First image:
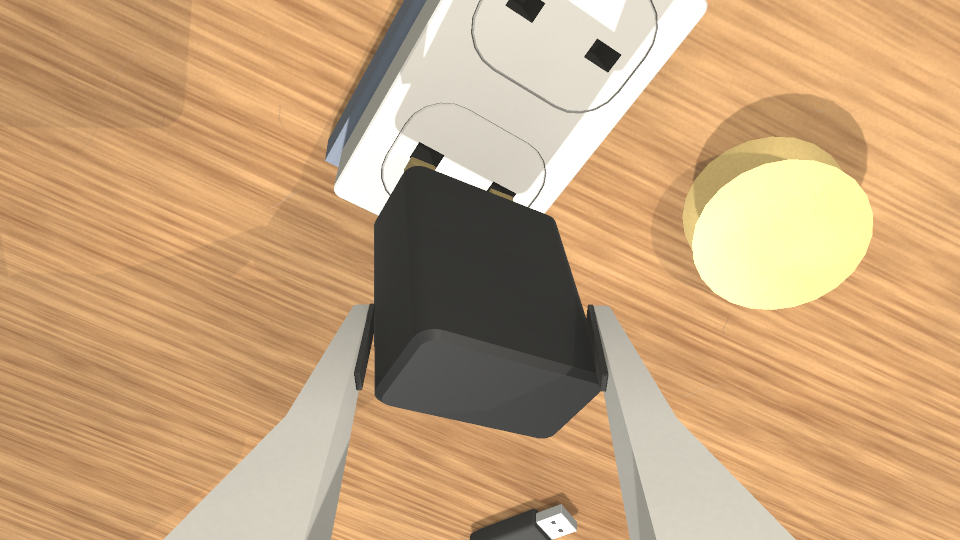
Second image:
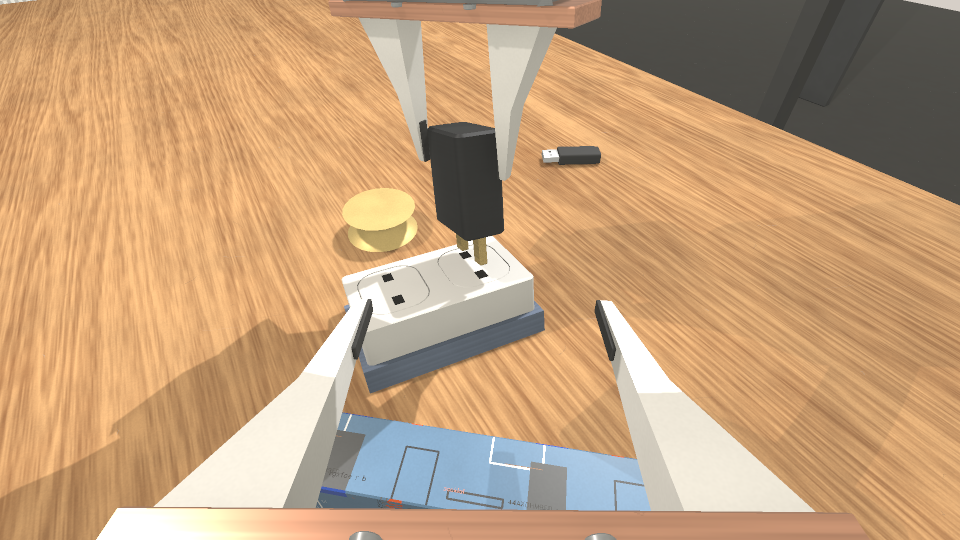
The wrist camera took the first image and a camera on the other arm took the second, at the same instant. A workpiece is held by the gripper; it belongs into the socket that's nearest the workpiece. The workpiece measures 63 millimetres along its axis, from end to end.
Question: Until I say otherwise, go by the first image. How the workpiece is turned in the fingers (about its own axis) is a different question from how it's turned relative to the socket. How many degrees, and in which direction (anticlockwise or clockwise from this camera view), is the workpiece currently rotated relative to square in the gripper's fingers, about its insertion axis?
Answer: 30°, clockwise

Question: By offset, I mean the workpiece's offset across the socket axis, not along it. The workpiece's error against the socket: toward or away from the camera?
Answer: Toward

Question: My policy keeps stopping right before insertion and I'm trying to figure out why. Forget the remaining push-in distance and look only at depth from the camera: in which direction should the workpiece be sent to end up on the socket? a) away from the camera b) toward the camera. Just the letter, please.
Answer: a

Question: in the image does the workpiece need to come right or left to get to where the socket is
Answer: right

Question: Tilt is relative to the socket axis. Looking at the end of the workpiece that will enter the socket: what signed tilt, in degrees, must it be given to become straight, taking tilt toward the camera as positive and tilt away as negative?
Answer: -7°

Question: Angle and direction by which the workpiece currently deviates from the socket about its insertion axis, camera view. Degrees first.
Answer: 3° counterclockwise

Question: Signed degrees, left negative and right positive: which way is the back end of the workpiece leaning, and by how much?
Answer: +3°

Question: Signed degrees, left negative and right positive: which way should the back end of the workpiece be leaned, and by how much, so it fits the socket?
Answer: -3°
